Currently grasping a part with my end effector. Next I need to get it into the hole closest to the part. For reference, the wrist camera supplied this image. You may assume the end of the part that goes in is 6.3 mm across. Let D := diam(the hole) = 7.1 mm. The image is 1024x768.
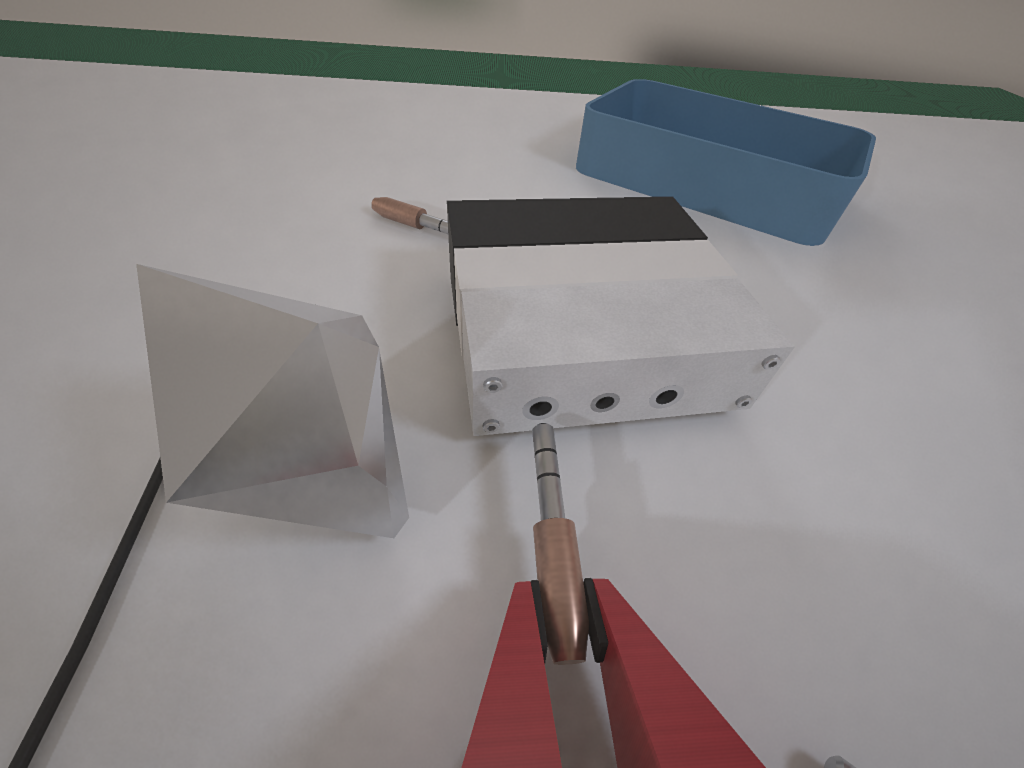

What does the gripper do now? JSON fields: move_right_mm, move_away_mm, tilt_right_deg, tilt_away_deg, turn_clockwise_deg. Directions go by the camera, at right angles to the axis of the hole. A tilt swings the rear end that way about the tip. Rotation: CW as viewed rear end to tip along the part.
{"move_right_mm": 0.8, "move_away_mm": 0.1, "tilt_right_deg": 7, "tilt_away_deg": -1, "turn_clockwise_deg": 0}
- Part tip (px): (542, 427)
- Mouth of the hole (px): (540, 408)
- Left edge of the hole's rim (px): (529, 411)
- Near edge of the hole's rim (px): (538, 401)
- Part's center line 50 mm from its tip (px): (563, 612)
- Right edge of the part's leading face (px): (549, 425)
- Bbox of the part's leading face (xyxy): [535, 422, 549, 431]
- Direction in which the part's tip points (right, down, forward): [-0.05, -0.78, 0.63]
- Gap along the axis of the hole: 6.9 mm
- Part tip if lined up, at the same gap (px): (545, 426)
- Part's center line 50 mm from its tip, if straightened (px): (588, 607)
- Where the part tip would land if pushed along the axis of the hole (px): (537, 409)
